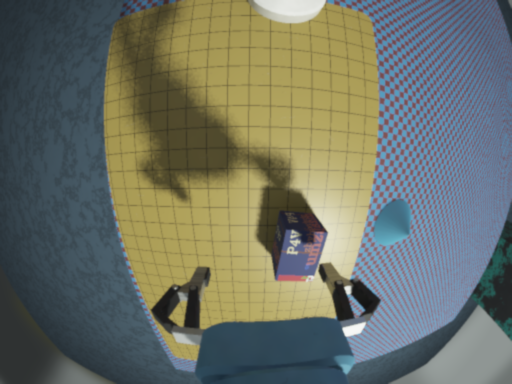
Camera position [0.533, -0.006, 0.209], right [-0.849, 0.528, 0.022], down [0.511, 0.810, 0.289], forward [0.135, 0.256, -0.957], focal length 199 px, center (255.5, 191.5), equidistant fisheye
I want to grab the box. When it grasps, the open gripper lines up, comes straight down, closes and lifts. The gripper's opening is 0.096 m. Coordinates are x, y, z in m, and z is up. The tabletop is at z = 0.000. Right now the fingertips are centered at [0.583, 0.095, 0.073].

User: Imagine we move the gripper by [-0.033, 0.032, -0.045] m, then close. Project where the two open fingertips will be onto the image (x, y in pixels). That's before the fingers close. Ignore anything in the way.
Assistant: [259, 252] and [341, 246]

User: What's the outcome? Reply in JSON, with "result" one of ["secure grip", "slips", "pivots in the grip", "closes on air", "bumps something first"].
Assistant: {"result": "secure grip"}
